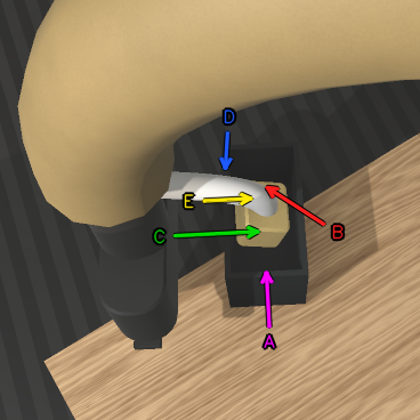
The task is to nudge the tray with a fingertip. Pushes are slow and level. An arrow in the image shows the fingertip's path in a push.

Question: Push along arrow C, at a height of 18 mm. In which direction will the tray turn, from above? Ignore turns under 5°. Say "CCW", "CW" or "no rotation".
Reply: no rotation
